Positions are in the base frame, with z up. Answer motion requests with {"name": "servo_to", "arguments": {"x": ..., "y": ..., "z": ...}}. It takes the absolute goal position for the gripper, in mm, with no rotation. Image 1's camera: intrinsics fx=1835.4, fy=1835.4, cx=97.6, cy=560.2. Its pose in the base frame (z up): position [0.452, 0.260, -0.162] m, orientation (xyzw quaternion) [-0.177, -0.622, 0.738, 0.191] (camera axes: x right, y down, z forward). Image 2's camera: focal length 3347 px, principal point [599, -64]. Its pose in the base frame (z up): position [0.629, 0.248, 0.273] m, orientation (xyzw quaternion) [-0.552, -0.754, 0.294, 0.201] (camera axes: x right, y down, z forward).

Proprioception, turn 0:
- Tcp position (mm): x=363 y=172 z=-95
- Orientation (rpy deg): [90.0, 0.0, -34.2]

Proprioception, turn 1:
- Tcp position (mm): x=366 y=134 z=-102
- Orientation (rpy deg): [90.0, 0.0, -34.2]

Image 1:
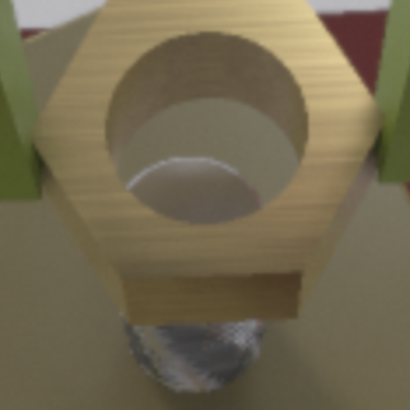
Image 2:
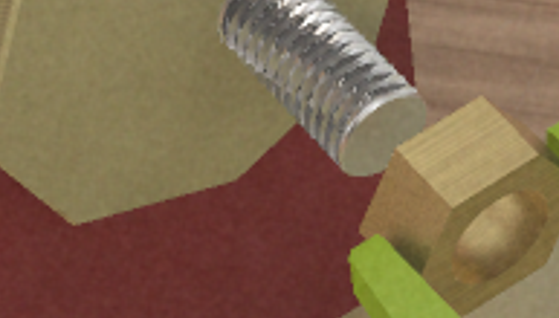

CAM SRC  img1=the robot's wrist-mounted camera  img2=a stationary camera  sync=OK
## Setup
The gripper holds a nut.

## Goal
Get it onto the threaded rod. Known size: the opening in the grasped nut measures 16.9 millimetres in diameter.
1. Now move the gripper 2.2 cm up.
{"name": "servo_to", "arguments": {"x": 366, "y": 134, "z": -80}}

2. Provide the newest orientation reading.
[90.0, 0.0, -34.2]

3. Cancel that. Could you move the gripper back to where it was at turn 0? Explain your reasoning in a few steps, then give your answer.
Now at x=366 y=134 z=-102
Move by x=-3 y=38 z=7
x: 366 - 3 = 363
y: 134 + 38 = 172
z: -102 + 7 = -95
Answer: {"name": "servo_to", "arguments": {"x": 363, "y": 172, "z": -95}}

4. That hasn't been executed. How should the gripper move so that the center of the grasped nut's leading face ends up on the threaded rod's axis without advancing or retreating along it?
{"name": "servo_to", "arguments": {"x": 368, "y": 133, "z": -102}}
